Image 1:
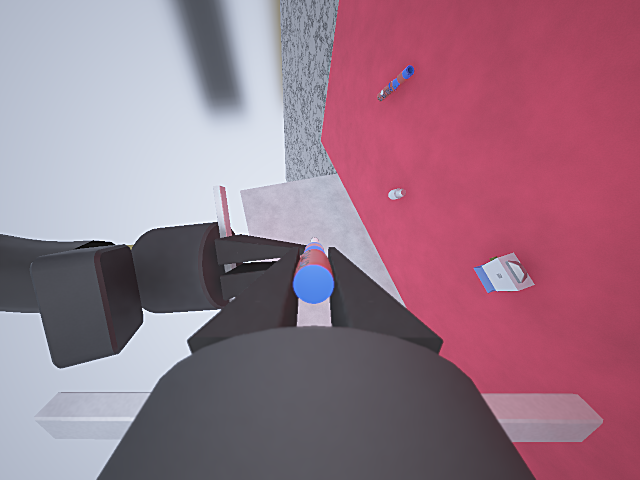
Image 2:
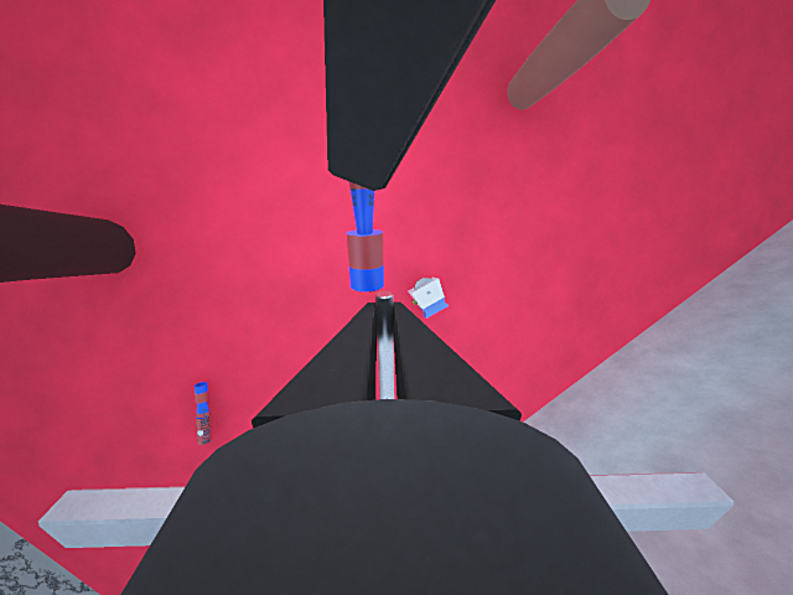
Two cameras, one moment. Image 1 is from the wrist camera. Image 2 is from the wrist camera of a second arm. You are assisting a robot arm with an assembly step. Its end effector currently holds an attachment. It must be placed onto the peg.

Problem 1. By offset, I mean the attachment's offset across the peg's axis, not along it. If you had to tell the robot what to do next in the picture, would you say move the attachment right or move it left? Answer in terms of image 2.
I'd say move it right.
